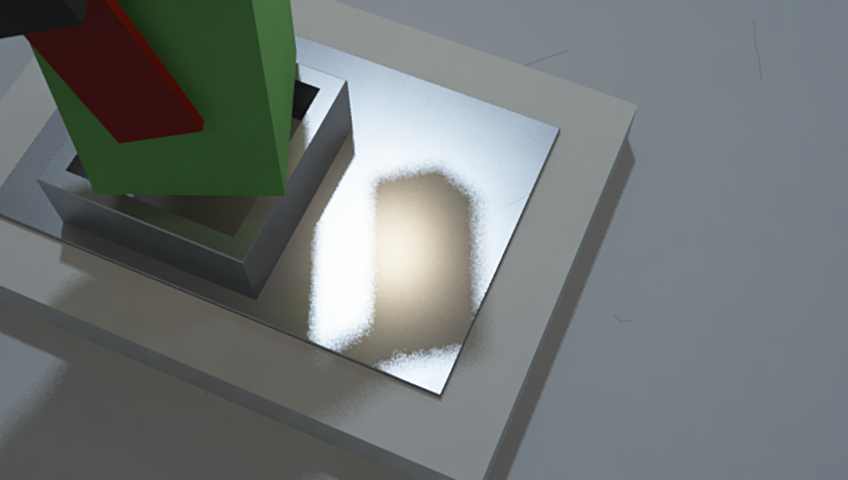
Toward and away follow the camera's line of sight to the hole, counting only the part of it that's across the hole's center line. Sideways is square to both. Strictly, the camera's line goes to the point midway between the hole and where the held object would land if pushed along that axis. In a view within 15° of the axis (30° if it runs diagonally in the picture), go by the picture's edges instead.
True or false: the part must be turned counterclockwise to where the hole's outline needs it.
False

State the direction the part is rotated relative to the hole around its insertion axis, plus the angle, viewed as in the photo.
counterclockwise, 23°

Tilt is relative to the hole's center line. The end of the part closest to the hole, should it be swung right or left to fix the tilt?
It should be swung right.

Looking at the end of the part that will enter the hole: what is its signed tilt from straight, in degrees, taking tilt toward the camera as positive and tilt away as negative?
3°

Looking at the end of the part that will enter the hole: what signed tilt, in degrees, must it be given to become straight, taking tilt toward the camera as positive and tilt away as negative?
-3°

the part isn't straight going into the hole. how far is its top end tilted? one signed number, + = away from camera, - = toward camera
+3°

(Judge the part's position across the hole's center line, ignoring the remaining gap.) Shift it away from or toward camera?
Away

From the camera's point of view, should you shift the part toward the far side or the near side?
The far side

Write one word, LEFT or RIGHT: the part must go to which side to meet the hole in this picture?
LEFT

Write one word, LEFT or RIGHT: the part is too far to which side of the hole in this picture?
RIGHT

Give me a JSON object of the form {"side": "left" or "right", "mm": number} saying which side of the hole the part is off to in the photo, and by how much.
{"side": "right", "mm": 2}
